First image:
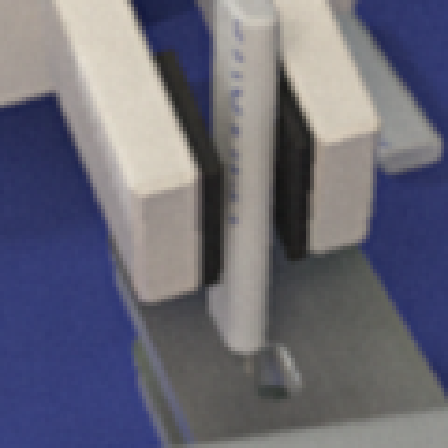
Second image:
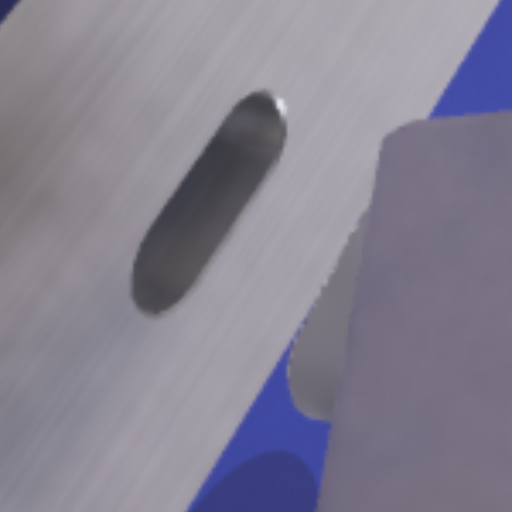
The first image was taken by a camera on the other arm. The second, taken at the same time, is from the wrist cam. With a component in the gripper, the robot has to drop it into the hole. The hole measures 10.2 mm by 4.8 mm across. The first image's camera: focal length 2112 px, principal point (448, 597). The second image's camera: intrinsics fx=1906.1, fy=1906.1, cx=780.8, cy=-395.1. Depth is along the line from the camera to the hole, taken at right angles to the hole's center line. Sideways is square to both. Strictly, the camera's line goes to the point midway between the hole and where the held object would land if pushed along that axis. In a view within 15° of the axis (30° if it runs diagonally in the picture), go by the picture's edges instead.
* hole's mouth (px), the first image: (270, 371)
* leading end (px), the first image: (236, 328)
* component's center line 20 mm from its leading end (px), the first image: (241, 177)
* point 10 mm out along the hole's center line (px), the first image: (259, 301)
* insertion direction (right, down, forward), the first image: [0.06, 0.68, 0.73]
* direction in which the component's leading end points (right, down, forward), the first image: [-0.10, 0.68, 0.72]
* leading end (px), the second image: (345, 296)
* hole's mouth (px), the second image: (212, 201)
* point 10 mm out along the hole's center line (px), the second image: (404, 267)
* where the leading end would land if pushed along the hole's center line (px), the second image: (224, 252)
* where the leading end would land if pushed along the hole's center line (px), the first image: (244, 373)
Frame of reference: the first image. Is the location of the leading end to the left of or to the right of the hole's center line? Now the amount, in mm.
left, 2.9 mm
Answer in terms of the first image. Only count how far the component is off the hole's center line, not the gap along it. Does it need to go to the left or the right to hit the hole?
right
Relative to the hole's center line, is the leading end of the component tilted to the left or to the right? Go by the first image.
left
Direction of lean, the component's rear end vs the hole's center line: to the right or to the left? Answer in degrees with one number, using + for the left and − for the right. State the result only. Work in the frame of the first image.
-9
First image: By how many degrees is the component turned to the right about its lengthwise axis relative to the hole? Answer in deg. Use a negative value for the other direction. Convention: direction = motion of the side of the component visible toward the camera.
2
